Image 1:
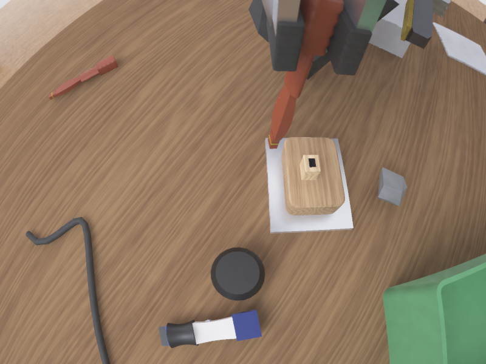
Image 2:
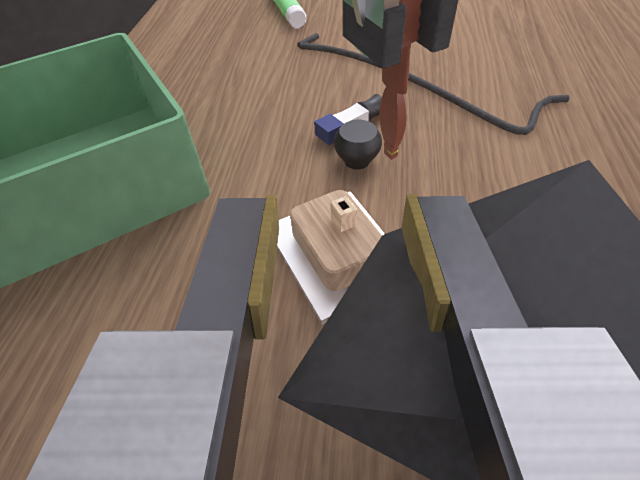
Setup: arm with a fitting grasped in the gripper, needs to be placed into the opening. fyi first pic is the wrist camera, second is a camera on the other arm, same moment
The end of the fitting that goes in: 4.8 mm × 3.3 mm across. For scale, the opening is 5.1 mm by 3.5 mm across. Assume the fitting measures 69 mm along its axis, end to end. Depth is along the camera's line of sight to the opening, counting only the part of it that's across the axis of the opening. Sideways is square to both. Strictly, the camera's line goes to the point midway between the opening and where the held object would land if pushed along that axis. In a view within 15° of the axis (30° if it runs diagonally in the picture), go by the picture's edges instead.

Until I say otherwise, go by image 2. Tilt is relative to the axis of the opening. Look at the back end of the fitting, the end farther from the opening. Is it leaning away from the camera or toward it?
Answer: Toward it

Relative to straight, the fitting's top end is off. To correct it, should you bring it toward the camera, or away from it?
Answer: away

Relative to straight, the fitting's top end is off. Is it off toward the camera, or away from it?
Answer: toward

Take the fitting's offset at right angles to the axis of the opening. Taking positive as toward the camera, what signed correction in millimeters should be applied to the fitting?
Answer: +12.6 mm

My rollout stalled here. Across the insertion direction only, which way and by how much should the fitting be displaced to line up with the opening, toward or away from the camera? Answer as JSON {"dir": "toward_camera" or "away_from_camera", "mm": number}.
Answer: {"dir": "toward_camera", "mm": 12.6}

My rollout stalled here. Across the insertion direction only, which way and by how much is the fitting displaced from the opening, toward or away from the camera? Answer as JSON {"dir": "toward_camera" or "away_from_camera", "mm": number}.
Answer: {"dir": "away_from_camera", "mm": 12.6}

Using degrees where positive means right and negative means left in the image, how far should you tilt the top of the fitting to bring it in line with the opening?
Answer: 3°

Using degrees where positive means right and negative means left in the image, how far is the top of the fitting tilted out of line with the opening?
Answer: -3°

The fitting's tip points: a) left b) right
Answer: b

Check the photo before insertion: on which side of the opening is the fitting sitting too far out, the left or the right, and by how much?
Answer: The right, 18.3 mm
